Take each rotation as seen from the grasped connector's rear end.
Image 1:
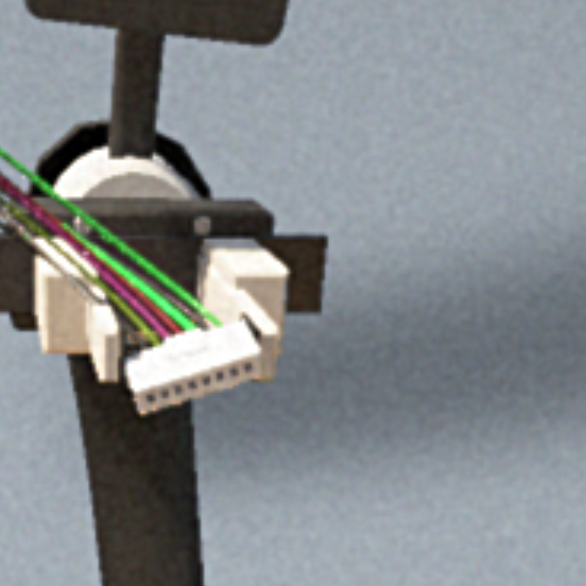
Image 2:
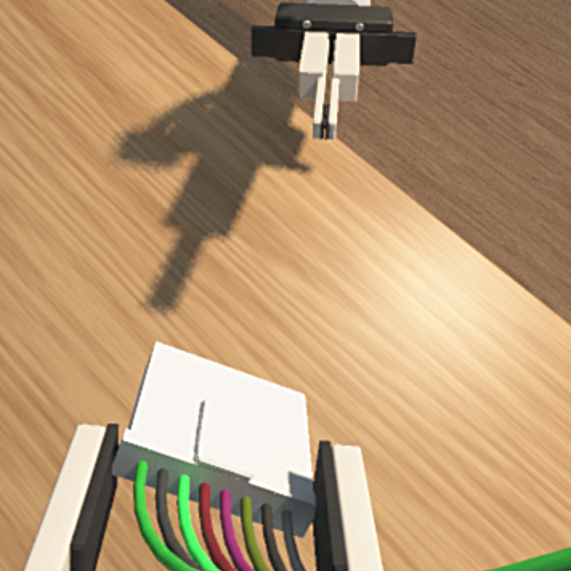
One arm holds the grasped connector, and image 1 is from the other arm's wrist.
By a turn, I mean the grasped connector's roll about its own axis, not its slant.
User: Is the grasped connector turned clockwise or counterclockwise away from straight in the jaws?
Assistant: Clockwise

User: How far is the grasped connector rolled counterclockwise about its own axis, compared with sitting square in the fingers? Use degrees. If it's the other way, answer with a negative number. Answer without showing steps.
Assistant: -17.0

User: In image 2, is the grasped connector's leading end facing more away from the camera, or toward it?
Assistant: Away
